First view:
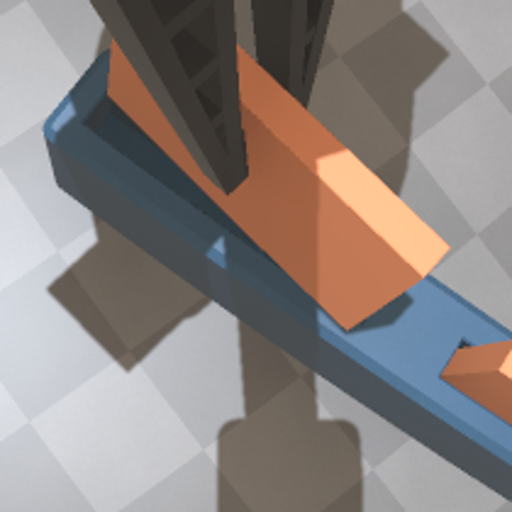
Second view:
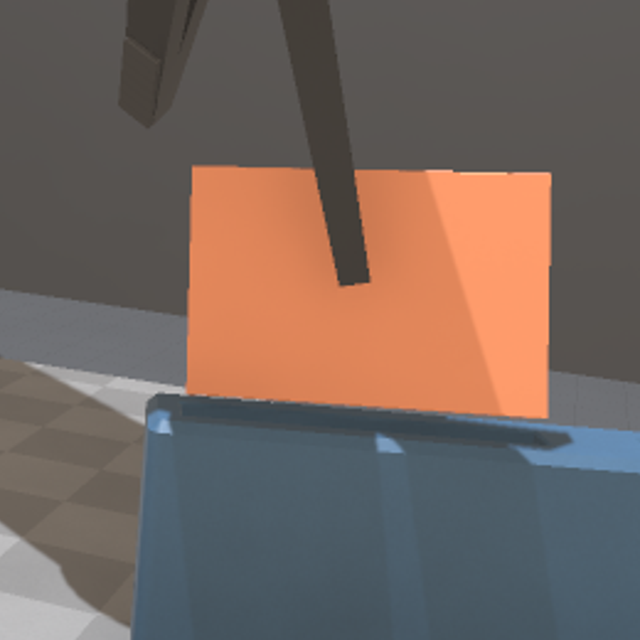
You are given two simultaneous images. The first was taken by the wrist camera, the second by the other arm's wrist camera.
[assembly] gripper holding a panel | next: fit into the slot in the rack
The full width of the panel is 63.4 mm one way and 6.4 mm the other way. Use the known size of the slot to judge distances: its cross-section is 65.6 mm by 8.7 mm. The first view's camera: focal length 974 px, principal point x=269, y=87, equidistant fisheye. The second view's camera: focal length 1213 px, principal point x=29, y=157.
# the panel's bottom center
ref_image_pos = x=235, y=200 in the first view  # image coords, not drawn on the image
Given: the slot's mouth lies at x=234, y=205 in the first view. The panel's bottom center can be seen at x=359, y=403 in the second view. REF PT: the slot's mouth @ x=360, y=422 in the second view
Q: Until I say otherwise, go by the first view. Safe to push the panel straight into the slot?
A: No. Swing the panel's upper end 6° toward the bottom of the picture, pivoting on its bottom. Twist it 10° anticlockwise, as seen from its upper end. Then push it straight in.
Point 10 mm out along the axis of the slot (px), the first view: x=241, y=194
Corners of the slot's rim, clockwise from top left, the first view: x=110, y=88, x=386, y=285, x=362, y=322, x=83, y=122
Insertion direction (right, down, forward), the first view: [-0.16, 0.31, 0.94]
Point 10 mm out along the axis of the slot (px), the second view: x=364, y=369
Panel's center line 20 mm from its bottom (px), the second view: x=362, y=295
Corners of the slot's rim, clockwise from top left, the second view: x=180, y=402, x=534, y=431, x=550, y=445, x=183, y=414
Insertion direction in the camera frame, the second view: [-0.06, 1.00, 0.07]
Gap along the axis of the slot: 3.6 mm
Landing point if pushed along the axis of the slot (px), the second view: x=358, y=422
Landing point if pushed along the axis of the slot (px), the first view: x=233, y=204
